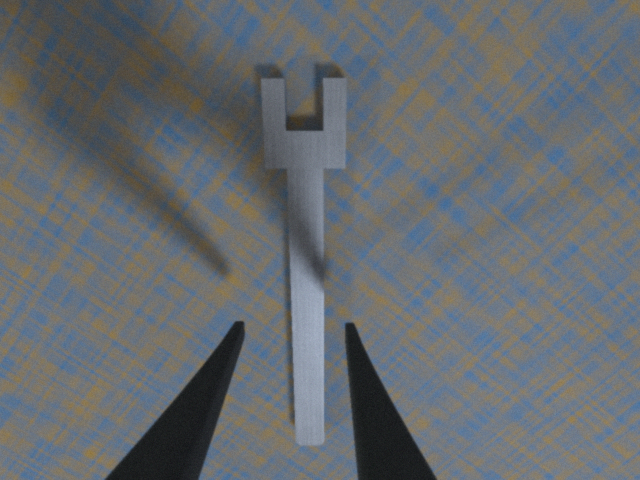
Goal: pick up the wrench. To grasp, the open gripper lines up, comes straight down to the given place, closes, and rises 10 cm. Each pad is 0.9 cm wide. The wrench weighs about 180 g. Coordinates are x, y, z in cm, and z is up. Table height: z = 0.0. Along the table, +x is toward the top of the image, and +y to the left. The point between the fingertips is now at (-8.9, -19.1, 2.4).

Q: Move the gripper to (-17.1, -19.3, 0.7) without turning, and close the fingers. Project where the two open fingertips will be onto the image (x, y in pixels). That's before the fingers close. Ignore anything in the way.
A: (264, 452) and (343, 453)

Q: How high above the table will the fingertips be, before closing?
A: 0.7 cm

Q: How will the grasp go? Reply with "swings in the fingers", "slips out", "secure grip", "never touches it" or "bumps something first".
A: never touches it

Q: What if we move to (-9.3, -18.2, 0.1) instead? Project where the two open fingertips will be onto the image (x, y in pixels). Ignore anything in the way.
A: (234, 309) and (322, 310)

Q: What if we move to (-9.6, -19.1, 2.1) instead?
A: (247, 339) and (344, 340)
